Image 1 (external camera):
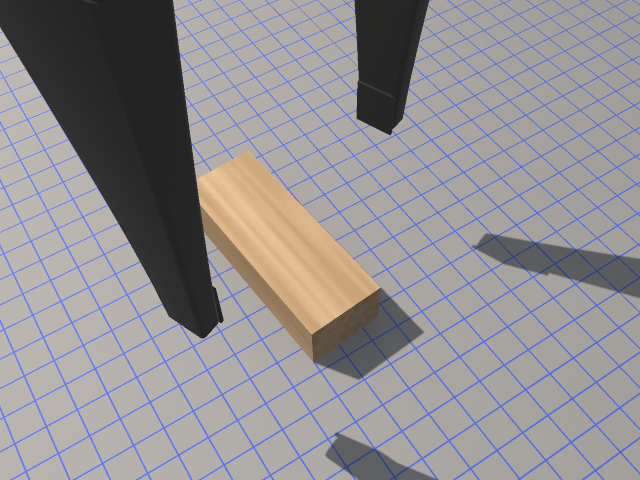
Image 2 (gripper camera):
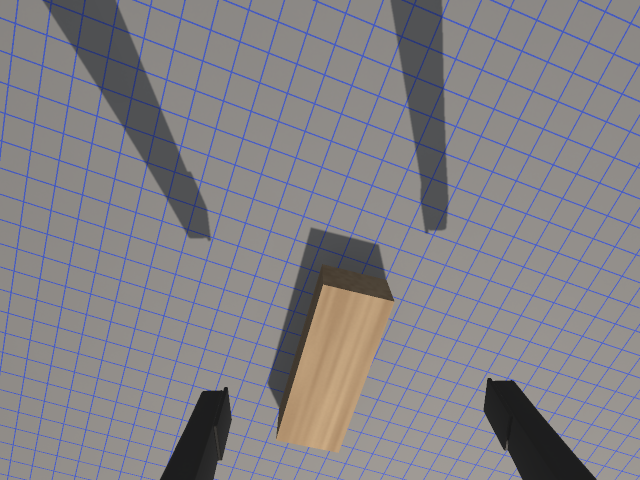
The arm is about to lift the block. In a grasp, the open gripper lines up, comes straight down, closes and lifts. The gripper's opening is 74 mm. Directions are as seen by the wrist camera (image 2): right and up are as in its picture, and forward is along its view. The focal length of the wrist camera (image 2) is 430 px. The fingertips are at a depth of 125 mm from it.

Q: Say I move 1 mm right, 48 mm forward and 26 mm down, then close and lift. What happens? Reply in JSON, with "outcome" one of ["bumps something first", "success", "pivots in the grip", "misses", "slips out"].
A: {"outcome": "success"}

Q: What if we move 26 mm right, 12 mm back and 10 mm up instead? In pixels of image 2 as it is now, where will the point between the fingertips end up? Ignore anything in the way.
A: [461, 378]

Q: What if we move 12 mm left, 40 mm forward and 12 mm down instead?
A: [316, 392]

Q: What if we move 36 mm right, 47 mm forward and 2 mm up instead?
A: [438, 350]

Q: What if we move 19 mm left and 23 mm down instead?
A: [293, 479]

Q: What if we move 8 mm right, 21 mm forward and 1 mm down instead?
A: [374, 378]

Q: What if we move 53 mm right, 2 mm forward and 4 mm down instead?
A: [536, 408]

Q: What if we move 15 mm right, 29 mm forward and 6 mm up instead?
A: [392, 350]

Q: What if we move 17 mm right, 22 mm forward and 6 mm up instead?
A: [403, 356]
